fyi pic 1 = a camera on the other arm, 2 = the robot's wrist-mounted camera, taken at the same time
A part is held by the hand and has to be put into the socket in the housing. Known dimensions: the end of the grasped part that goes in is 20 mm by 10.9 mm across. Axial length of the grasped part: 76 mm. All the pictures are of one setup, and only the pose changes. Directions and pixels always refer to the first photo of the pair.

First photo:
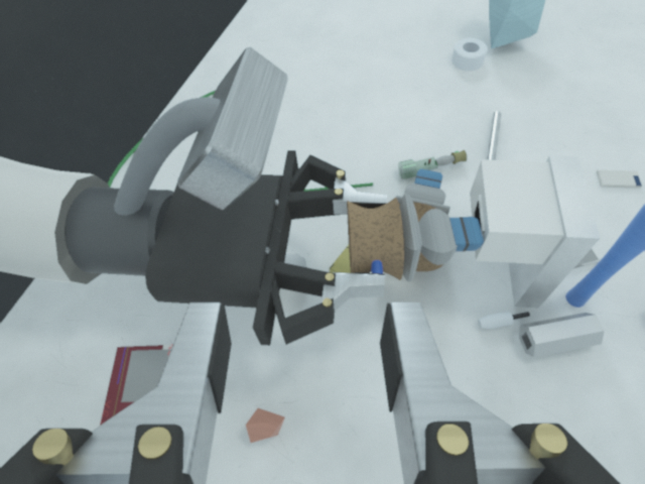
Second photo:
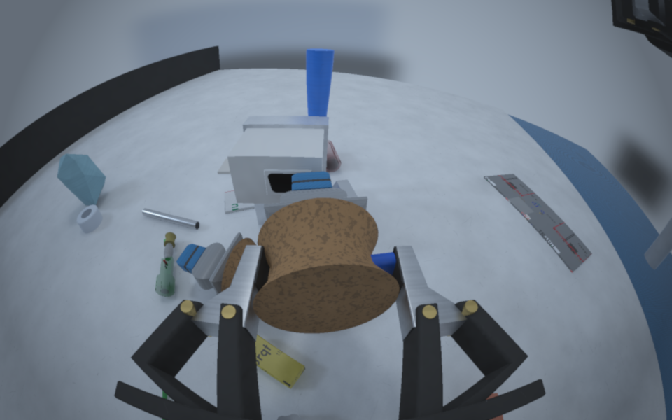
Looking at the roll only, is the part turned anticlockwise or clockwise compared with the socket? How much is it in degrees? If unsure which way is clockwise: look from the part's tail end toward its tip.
anticlockwise, 2°

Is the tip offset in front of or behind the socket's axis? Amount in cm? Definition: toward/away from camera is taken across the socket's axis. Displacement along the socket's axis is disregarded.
in front, 1.1 cm

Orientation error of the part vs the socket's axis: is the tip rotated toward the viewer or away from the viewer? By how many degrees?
away, 4°

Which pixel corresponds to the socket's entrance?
(477, 220)

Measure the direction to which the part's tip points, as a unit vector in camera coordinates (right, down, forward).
[1.00, -0.05, -0.03]

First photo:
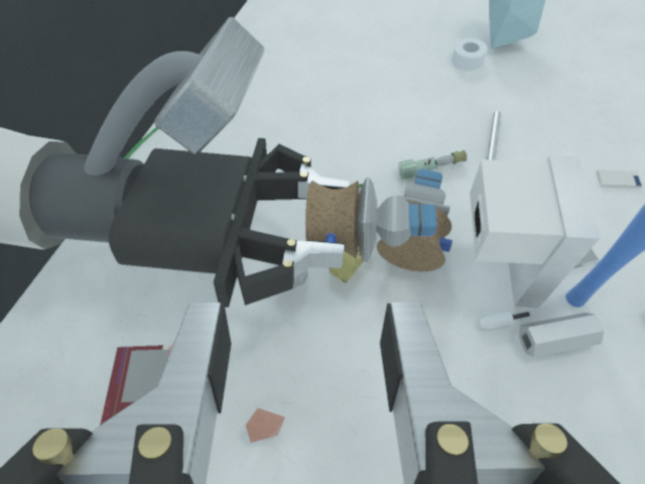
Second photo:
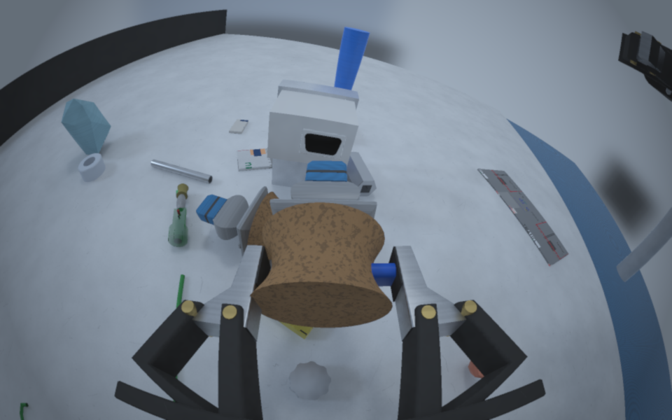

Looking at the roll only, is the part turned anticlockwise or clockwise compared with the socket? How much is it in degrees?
anticlockwise, 10°

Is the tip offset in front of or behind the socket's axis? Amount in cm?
in front, 0.4 cm

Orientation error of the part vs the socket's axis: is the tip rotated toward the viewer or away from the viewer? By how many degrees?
toward, 2°

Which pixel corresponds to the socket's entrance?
(477, 220)

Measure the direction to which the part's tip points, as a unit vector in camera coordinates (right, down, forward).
[0.99, 0.03, -0.14]

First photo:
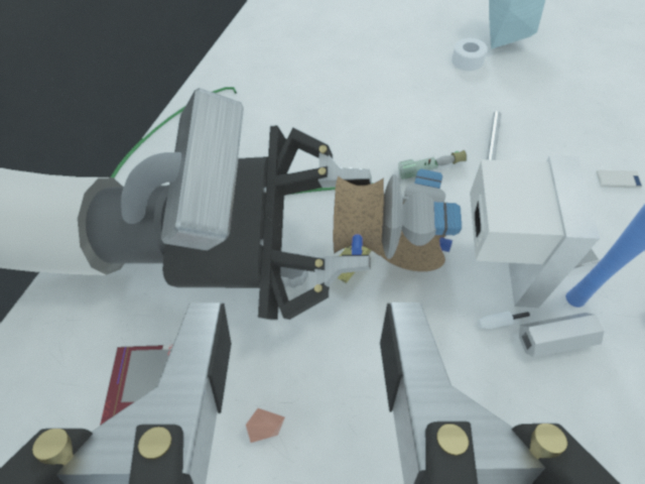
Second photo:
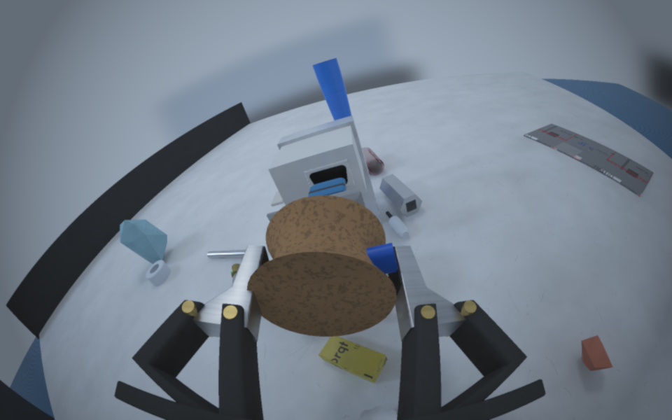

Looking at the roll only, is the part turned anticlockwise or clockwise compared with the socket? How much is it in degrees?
0°

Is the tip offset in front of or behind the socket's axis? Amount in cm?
0.0 cm

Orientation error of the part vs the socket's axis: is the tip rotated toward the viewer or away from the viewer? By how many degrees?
0°

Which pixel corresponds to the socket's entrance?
(477, 220)

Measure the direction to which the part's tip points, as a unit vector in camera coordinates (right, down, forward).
[0.99, 0.05, -0.10]
